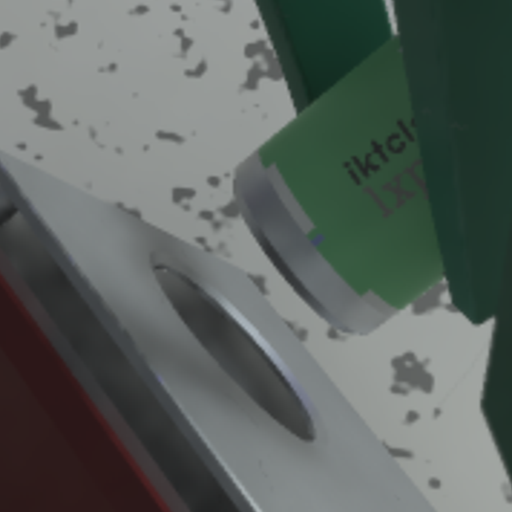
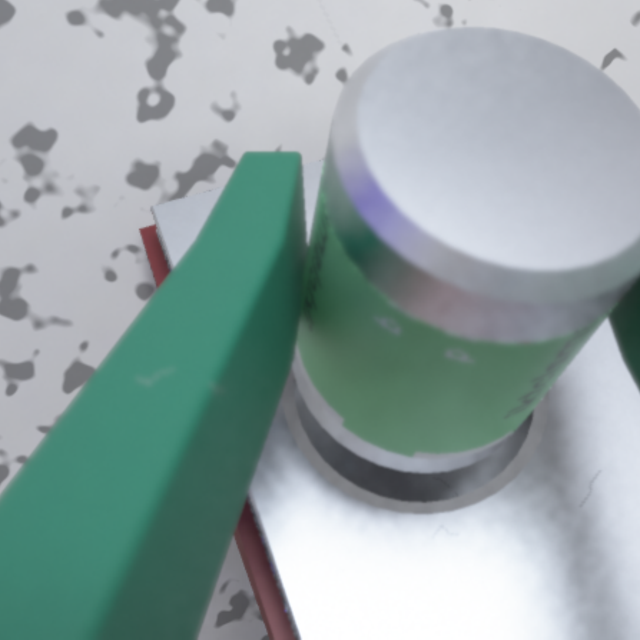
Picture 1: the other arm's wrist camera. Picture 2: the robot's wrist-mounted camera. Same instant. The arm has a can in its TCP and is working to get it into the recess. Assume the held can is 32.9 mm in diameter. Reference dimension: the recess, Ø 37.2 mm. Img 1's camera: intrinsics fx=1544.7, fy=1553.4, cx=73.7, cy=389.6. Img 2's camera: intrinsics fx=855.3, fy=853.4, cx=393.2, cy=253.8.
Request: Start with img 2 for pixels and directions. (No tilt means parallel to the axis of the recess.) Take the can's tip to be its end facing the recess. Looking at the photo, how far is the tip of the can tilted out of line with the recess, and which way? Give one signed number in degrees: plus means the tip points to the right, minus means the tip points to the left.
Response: -6°

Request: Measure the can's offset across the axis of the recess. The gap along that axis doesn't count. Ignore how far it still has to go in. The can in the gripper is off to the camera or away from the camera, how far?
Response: To the camera, 4.9 mm.

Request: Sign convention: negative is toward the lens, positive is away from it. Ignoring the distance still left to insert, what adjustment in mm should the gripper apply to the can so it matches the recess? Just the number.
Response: 4.9

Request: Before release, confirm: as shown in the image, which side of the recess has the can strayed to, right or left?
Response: Left

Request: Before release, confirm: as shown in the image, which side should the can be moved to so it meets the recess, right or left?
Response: Right
